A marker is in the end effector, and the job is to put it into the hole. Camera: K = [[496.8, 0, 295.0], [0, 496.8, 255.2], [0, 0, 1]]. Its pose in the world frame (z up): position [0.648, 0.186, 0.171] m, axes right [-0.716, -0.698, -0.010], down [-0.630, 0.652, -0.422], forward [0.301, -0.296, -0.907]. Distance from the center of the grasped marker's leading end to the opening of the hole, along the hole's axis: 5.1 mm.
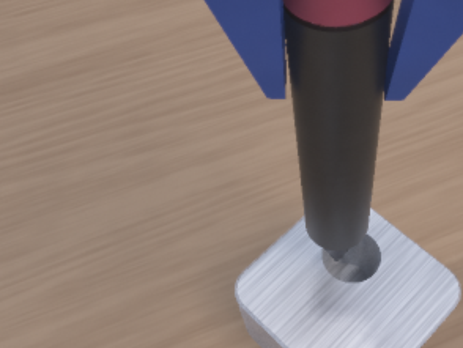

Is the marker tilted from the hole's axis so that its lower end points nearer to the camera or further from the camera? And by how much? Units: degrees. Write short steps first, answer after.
If it were straight, the marker would be seen about 25° from end-on
It's seen about 27° from end-on
Its rear end leans 27 - 25 = 2° further from the camera, so its lower end points nearer to the camera
Answer: 2° nearer
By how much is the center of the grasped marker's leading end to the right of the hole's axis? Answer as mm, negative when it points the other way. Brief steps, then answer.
Lower end at (336, 259), hole at (351, 255)
Gap along the axis ≈ 5.1 mm
Pushed straight in, it lands at (335, 266)
Its miss has a component of 13.4 px to the left
Scale that way ≈ 3.3 px/mm
Offset = 13.4 / 3.3 = 4.1 mm
Answer: -4.1
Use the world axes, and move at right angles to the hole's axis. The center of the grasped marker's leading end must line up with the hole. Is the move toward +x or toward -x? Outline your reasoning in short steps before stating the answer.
Move to the right ≈ 4.1 mm, along [-0.85, -0.53, 0.00]
Move further from the camera ≈ 4.5 mm, along [0.53, -0.85, 0.00]
x: 4.1 × -0.85 + 4.5 × 0.53 = -1.1 mm
Answer: -x
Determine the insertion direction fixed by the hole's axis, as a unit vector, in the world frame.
[0.00, 0.00, -1.00]
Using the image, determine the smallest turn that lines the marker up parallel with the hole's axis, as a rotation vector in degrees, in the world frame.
[1, -4, 0]
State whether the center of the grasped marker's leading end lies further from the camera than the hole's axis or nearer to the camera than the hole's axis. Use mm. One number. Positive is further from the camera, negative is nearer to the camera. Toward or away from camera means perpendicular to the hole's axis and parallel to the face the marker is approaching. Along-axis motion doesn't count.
-4.5
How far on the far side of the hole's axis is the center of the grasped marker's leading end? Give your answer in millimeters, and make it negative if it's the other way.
-4.5
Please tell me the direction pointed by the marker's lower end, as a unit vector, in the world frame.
[-0.07, -0.02, -1.00]
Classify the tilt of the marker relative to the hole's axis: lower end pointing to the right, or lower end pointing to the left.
Right
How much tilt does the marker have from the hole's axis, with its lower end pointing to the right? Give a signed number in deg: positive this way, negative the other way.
4
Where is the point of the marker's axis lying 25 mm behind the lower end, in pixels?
(336, 214)
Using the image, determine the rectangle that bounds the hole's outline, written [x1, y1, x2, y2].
[321, 229, 381, 282]
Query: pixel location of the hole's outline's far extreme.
(356, 229)
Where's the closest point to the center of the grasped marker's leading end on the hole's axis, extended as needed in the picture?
(352, 248)
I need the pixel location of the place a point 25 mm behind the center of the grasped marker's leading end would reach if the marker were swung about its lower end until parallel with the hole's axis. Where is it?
(343, 217)
